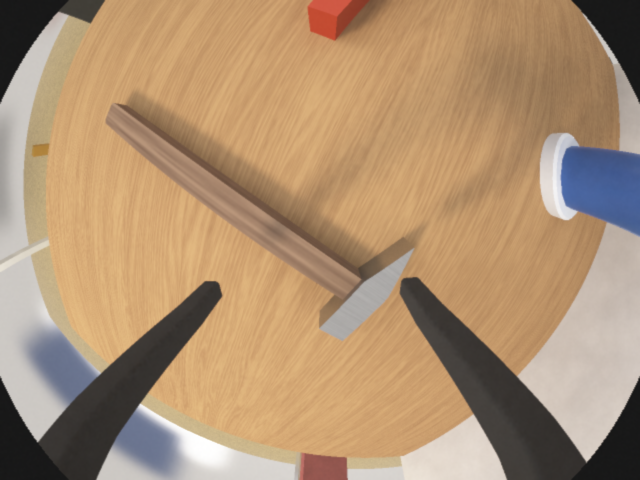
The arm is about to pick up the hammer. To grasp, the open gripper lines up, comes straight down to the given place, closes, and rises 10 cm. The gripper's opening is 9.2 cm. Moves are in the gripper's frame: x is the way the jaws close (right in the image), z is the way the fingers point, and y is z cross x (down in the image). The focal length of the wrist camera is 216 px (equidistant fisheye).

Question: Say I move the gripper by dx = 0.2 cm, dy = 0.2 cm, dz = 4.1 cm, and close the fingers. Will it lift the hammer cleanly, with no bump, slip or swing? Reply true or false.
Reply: false

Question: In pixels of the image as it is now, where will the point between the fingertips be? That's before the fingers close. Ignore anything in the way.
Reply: (315, 261)

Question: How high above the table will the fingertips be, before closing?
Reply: 0.9 cm

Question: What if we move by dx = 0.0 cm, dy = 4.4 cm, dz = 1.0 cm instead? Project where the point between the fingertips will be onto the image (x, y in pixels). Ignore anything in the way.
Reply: (313, 341)

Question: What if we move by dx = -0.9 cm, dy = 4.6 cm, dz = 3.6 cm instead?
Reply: (302, 318)

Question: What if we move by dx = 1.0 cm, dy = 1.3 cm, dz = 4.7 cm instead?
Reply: (326, 271)
